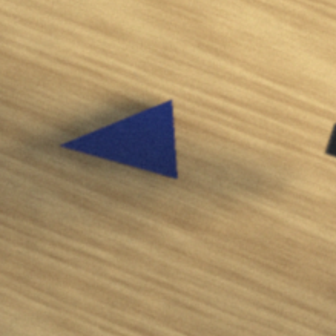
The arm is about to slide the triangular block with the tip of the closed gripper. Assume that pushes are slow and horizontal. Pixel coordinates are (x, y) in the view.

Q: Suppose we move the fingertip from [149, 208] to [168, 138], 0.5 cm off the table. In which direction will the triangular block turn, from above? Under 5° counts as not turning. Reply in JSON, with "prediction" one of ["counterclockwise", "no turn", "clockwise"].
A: {"prediction": "counterclockwise"}

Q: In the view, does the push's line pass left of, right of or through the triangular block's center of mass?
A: Right of it

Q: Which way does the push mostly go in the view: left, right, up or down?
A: up
